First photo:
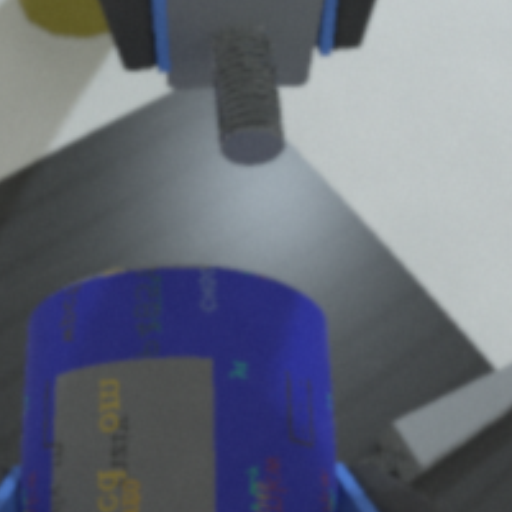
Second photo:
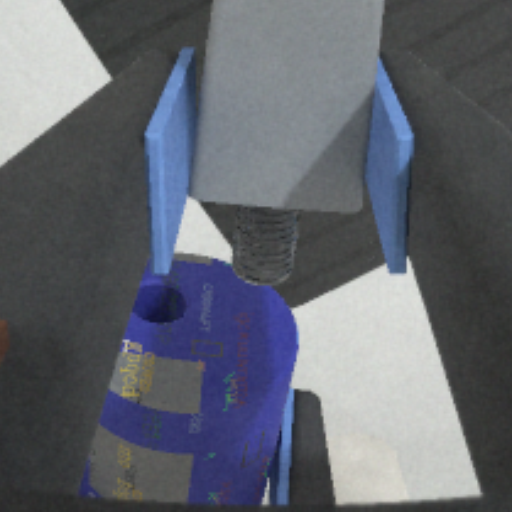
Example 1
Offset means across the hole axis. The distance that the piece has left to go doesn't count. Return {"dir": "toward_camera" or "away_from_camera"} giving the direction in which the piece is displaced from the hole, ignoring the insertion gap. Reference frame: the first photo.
{"dir": "toward_camera"}
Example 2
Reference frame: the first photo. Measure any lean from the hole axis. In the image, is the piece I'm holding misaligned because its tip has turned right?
Yes
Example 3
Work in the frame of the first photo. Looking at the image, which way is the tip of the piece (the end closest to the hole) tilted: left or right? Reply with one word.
right
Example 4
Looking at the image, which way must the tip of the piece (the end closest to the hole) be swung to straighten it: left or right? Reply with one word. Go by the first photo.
left
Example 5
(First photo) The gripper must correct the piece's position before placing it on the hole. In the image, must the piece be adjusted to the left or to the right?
To the left
